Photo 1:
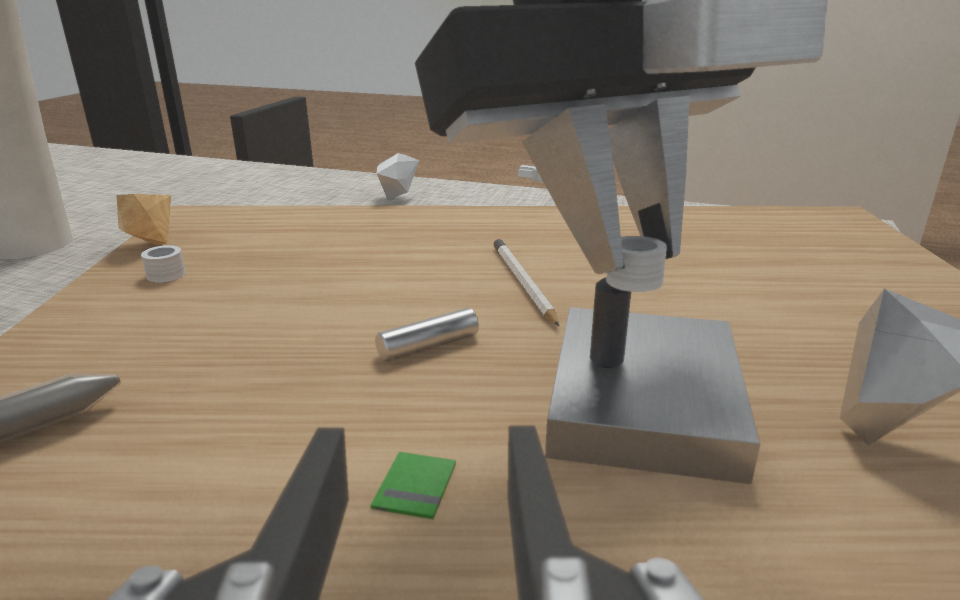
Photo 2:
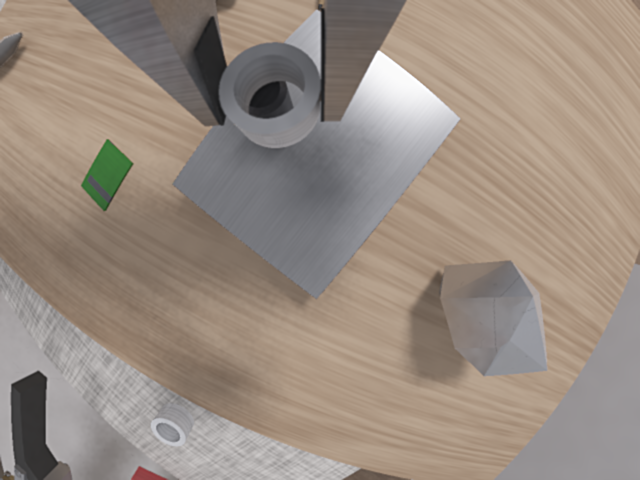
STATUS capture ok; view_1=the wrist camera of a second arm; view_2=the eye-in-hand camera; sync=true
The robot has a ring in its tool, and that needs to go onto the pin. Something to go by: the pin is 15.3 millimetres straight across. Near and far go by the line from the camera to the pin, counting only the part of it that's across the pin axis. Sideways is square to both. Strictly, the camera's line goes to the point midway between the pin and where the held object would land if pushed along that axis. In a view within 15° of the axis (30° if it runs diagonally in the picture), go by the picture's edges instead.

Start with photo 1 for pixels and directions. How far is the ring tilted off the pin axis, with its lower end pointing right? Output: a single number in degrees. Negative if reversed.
1
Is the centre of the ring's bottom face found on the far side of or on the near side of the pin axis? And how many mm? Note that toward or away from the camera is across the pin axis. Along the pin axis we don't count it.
1.5 mm to the near side
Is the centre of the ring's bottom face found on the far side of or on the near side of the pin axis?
Near side
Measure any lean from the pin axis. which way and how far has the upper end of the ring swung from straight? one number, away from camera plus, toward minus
+2°
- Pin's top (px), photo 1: (613, 282)
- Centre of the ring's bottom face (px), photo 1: (634, 281)
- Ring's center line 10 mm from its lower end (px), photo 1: (636, 259)
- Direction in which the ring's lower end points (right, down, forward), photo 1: [0.02, 0.91, 0.41]
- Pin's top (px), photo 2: (259, 88)
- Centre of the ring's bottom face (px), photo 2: (277, 107)
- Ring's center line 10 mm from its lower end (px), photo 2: (272, 94)
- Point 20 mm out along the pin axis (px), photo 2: (243, 61)
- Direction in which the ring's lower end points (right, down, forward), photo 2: [-0.01, -0.10, 1.00]
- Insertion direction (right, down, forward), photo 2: [0.00, -0.14, 0.99]
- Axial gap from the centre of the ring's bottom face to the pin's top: 1.8 mm
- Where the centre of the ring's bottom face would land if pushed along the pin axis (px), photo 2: (278, 109)
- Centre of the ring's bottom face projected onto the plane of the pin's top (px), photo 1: (633, 285)
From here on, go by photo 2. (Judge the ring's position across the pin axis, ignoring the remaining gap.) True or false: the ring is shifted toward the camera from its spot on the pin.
True
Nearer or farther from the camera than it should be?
nearer
